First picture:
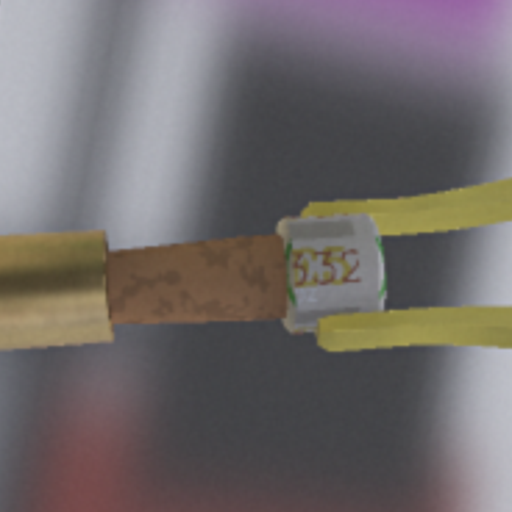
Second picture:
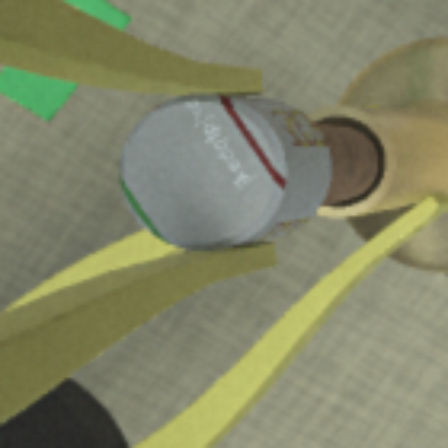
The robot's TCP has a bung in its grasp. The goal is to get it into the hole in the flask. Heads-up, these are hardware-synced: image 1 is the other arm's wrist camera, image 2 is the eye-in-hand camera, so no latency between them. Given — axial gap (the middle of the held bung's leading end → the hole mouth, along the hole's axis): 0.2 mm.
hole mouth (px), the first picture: (108, 285)
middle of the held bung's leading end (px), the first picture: (110, 287)
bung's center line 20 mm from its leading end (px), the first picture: (235, 279)
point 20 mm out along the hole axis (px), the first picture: (234, 277)
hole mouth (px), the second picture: (338, 161)
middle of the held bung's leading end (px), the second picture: (339, 163)
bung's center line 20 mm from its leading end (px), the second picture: (284, 166)
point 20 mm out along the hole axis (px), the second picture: (282, 165)
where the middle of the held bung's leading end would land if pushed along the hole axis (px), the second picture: (340, 163)
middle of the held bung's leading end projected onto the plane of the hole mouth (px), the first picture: (109, 287)
